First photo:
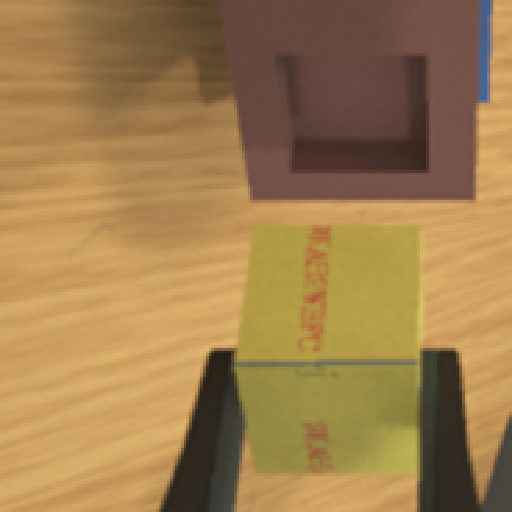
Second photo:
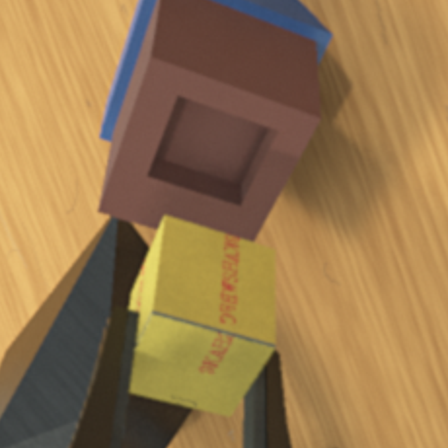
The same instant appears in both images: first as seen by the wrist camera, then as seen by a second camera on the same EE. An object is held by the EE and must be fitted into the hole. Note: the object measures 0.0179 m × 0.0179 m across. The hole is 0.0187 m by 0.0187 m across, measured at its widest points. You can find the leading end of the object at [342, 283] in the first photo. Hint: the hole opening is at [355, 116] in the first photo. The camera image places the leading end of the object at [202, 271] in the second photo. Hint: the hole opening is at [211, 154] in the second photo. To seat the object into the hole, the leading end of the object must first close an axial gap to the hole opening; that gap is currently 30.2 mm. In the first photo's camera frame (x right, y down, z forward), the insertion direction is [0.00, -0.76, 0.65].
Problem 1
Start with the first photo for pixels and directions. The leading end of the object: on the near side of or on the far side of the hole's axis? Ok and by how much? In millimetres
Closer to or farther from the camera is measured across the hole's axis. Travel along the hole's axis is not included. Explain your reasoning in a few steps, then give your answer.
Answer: The first photo: leading end at [342, 283], hole at [355, 116]
The second photo: leading end at [202, 271], hole at [211, 154]
Let g be the gap along the axis, d the offset away from the first photo's camera, and s the offset to the right in the first photo
s ≈ 0.0 mm
In the first photo it looks 18.5 mm out along the axis: 0.61 g + 0.79 d = 18.5
In the second photo it looks 18.2 mm out along the axis: 0.6 g - 0.73 d - 0.31 s = 18.2
Solving: g = 30.3 mm, d = 0.0 mm
Final answer: 0.0 mm

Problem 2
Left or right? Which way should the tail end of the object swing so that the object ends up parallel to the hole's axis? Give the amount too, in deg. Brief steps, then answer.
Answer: Leading end at [342, 283]
20 mm back along its center line: [332, 422]
If it were straight, that would be at [331, 422]
The difference has a component of 0.9 px right
At about 9.8 px/mm, that's 0.9 / 9.8 = 0.1 mm
Its tail end leans asin(0.1 / 20) = 0° that way
Final answer: 0°
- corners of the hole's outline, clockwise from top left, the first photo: [274, 54], [427, 54], [428, 172], [289, 172]
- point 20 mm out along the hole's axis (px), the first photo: [347, 221]
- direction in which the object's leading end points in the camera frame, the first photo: [0.00, -0.76, 0.65]
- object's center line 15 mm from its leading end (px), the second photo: [196, 342]
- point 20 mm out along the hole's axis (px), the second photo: [205, 228]
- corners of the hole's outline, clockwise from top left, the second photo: [177, 95], [278, 130], [240, 206], [146, 176]
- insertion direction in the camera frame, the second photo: [0.00, -0.76, 0.65]
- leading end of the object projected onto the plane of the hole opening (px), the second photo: [210, 154]
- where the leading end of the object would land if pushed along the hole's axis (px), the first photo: [355, 116]
